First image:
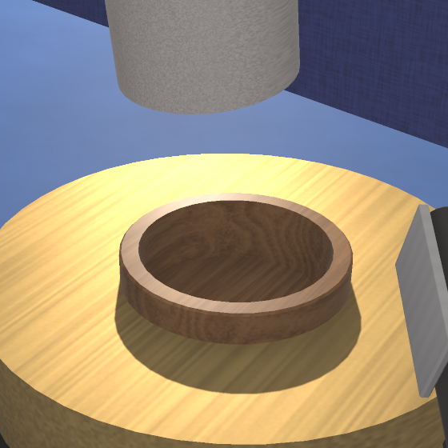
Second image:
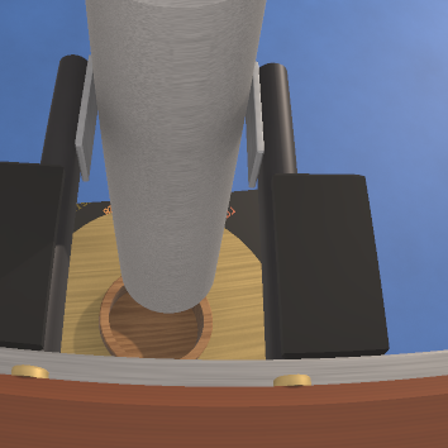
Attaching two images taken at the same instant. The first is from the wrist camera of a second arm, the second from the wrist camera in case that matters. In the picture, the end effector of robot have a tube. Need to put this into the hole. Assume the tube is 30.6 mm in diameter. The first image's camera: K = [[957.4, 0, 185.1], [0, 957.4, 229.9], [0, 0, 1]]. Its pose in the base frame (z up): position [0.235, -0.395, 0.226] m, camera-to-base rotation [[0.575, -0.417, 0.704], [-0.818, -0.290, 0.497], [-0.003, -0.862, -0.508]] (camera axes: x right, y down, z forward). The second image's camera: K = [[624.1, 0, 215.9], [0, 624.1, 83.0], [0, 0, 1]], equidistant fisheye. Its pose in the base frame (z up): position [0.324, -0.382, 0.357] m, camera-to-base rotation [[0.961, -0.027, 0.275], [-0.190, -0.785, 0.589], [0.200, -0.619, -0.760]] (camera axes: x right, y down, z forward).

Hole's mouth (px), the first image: (235, 246)
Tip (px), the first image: (208, 70)
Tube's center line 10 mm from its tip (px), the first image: (202, 13)
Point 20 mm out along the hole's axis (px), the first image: (238, 145)
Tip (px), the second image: (168, 269)
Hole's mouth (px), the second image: (156, 318)
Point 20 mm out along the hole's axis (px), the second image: (163, 301)
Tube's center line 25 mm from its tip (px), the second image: (168, 236)
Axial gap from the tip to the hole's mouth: 32 mm
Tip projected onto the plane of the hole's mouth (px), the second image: (156, 300)
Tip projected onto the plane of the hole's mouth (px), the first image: (206, 232)

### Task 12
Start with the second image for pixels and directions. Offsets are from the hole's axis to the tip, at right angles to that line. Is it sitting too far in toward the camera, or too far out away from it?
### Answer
Too far out away from it

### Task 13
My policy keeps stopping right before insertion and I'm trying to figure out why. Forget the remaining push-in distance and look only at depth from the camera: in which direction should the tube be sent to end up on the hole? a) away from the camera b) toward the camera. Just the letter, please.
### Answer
b

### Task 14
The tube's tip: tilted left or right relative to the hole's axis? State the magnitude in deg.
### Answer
7.1° right

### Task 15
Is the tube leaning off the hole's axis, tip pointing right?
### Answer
Yes

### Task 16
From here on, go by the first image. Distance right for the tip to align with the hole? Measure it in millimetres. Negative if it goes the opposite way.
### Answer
5

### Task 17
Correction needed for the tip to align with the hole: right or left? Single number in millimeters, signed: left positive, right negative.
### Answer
-5

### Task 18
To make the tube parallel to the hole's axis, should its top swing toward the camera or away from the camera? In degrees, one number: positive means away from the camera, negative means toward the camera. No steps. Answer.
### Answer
5.0
